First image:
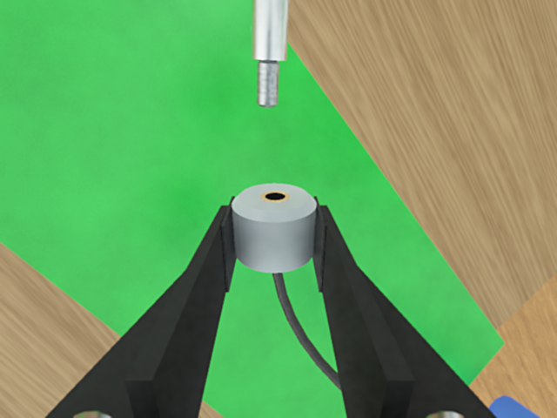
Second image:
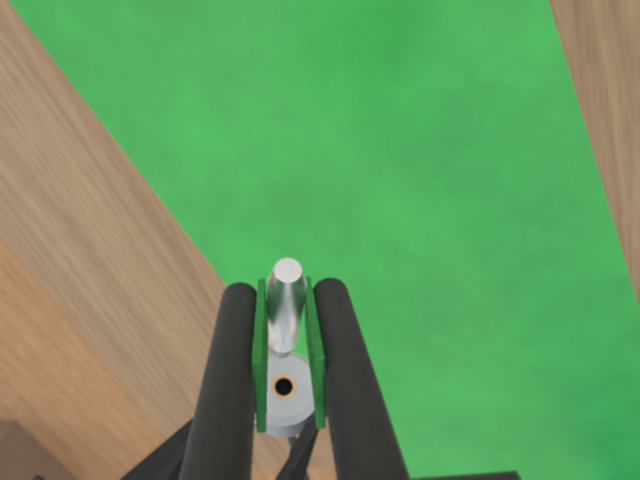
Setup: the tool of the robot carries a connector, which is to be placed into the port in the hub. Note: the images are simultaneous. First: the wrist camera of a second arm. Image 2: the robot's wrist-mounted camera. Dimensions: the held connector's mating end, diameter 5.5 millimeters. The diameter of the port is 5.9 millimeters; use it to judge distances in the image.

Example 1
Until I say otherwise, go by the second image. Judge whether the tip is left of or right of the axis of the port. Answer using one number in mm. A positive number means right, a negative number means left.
0

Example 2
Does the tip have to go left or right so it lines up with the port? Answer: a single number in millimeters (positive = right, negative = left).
0

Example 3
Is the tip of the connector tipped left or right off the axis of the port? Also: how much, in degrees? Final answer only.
Left, 2°

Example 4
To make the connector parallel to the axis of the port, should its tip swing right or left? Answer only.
Right

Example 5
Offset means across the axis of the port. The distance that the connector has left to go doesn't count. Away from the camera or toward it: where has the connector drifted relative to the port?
Away from it

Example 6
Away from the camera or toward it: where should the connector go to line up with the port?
Toward it

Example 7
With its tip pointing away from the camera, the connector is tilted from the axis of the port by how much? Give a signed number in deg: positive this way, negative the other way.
2

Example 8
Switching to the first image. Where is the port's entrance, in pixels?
x=275, y=196

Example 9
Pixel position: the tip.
x=266, y=106

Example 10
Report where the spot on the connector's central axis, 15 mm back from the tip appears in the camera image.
x=269, y=40

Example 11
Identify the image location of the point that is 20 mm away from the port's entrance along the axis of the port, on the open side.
x=274, y=125

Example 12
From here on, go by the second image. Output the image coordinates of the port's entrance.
x=283, y=386

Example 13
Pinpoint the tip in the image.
x=281, y=350

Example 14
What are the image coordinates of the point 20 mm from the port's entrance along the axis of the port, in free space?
x=283, y=365

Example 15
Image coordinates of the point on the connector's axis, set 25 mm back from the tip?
x=284, y=316

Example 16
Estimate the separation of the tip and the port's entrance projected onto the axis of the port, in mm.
24 mm

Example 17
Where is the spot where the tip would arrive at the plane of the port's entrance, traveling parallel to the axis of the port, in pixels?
x=282, y=377

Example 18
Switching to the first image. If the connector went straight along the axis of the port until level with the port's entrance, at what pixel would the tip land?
x=268, y=193
